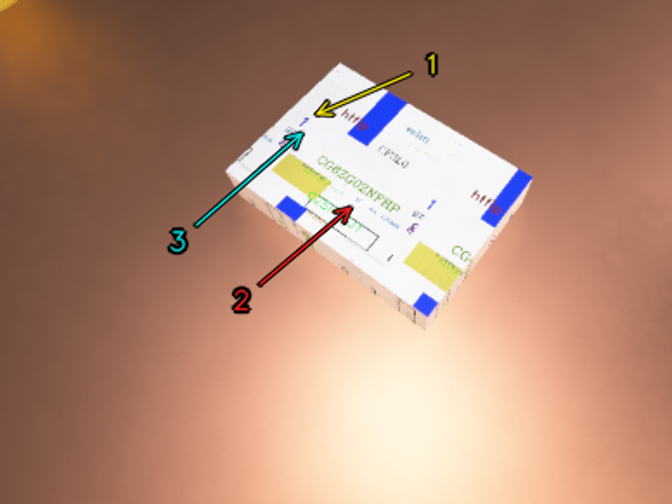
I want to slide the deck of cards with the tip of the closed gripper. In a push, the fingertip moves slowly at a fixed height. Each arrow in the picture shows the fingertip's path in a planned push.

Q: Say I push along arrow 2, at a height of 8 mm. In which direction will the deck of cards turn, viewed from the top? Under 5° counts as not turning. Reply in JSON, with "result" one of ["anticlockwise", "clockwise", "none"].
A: {"result": "none"}
